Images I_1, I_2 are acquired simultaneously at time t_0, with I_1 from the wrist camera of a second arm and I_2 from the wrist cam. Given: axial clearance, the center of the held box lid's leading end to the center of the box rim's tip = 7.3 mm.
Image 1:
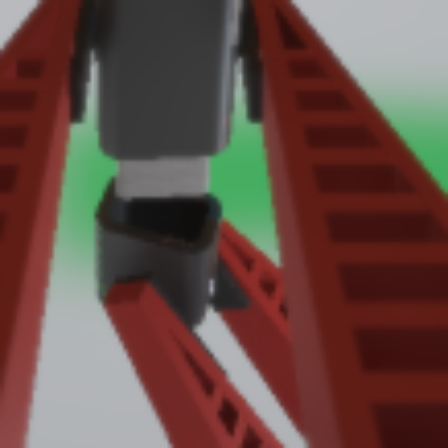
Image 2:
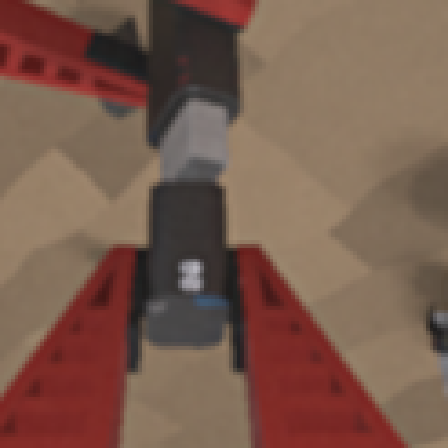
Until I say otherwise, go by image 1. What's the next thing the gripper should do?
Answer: Roll the held box lid 22° clockwise, as seen from its back end. Move the held box lid 1.6 mm farther from the camera. Then push it straight on.
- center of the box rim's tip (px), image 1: (161, 177)
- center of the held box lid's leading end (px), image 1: (159, 210)
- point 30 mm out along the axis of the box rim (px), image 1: (159, 276)
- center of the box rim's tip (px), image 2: (194, 179)
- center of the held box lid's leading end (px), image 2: (186, 211)
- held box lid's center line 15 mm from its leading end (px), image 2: (186, 280)
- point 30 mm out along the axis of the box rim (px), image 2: (197, 318)
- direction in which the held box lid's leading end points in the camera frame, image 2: [-0.01, -0.83, 0.56]
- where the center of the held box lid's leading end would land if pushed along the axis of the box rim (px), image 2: (186, 179)
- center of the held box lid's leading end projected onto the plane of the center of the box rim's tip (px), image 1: (159, 184)
